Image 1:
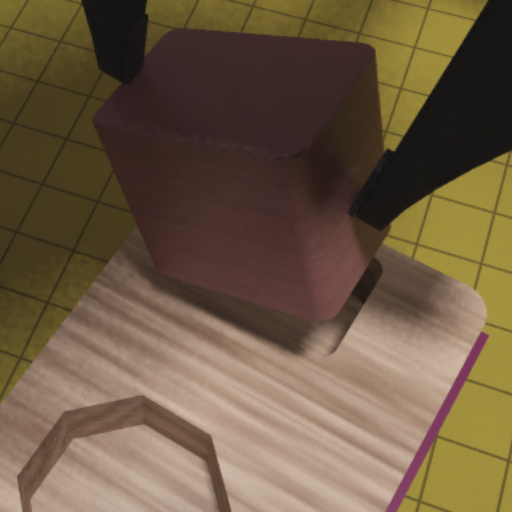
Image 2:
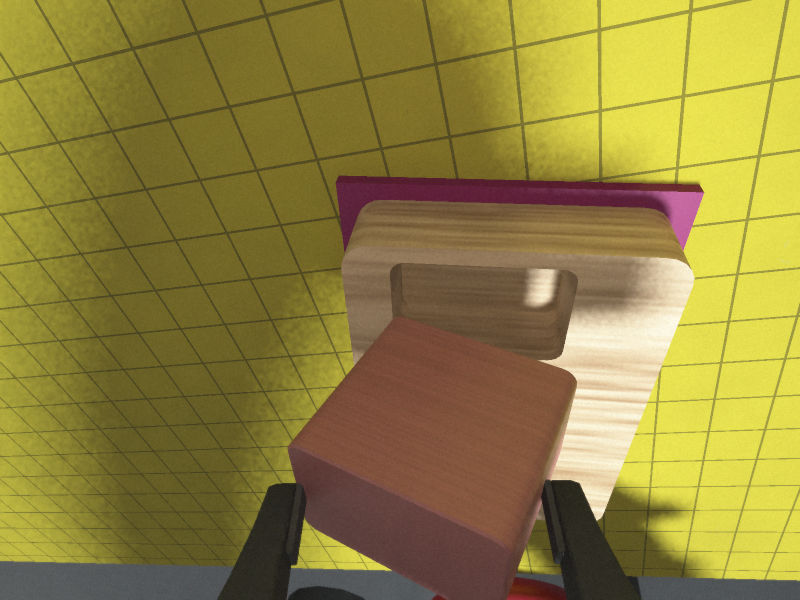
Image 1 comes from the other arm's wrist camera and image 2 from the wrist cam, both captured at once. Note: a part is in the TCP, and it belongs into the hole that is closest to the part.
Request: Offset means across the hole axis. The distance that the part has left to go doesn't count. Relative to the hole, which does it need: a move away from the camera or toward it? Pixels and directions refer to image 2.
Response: toward
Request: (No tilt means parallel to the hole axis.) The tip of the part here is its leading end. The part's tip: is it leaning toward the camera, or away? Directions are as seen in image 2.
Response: away
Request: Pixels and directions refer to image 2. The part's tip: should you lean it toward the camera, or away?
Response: toward
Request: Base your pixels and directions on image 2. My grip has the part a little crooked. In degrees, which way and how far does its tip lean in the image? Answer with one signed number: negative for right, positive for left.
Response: -21°
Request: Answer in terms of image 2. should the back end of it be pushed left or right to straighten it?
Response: right
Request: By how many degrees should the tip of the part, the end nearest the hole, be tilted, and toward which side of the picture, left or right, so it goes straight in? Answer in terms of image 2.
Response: 21° to the left
